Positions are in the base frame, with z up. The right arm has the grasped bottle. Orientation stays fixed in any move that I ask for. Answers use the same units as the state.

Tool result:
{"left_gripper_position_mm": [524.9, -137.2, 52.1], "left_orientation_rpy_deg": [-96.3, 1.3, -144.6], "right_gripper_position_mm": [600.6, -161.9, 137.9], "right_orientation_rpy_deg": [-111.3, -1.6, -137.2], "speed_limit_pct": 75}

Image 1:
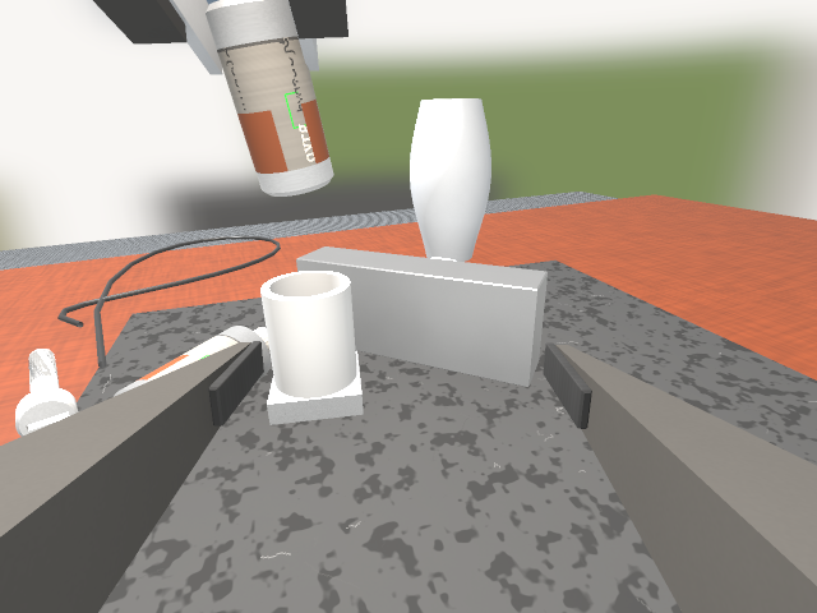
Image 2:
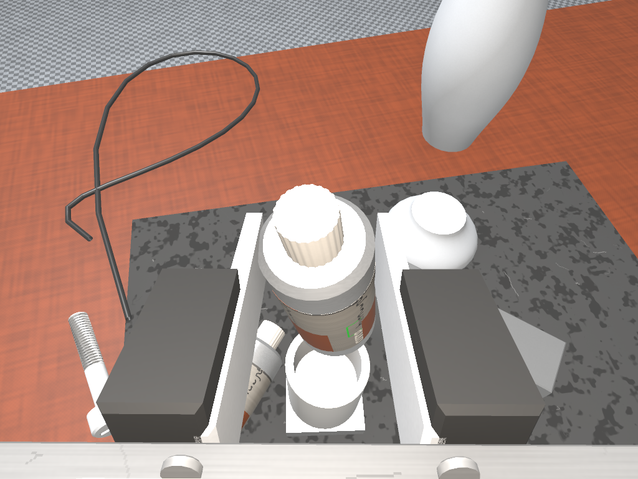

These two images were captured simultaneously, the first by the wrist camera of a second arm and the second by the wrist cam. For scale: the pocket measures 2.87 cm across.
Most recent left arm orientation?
[-96.3, 1.3, -144.6]
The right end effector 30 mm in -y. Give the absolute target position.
[600.6, -191.9, 137.9]
